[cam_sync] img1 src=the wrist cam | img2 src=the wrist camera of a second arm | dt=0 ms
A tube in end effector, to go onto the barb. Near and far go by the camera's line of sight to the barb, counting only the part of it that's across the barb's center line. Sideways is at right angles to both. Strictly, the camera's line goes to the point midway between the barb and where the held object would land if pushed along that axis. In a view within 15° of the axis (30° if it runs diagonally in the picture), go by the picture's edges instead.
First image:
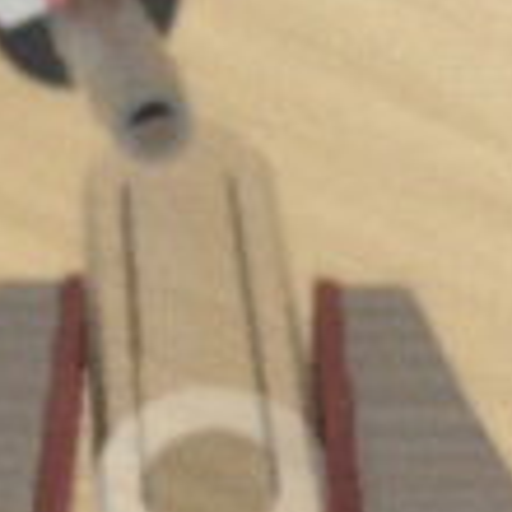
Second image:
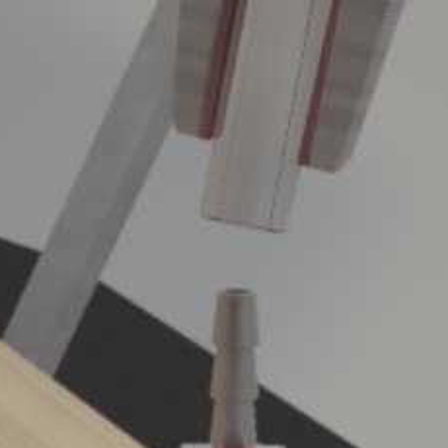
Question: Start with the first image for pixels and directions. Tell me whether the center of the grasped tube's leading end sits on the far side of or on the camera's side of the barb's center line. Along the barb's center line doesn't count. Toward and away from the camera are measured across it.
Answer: far side
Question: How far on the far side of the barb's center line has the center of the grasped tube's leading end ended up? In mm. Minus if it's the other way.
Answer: 2
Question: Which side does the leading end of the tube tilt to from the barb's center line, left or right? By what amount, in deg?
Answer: right, 9.9°
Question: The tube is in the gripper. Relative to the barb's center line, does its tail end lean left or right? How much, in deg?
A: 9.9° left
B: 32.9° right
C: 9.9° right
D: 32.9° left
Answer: A
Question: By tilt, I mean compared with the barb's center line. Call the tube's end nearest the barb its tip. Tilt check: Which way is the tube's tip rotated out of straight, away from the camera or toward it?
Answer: The tip is rotated 3.3° toward the camera.
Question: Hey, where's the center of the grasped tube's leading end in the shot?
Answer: (178, 201)
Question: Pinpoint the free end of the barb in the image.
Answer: (154, 125)
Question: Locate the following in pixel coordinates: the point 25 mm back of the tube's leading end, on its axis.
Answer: (206, 450)
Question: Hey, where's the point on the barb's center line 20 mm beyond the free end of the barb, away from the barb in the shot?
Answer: (223, 252)
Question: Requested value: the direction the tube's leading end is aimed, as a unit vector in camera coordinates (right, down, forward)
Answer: [-0.01, -0.49, 0.87]
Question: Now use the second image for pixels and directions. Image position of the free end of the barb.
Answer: (236, 291)
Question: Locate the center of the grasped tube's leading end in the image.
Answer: (243, 224)
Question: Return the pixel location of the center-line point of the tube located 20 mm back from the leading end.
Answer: (275, 52)
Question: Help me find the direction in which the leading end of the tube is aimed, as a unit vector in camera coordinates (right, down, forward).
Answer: [-0.19, 0.95, 0.23]
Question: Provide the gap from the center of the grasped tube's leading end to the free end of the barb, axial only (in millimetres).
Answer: 8 mm
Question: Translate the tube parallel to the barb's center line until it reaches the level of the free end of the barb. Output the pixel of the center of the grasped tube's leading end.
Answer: (241, 289)
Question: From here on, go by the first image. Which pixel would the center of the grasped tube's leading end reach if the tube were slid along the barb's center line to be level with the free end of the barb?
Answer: (153, 154)
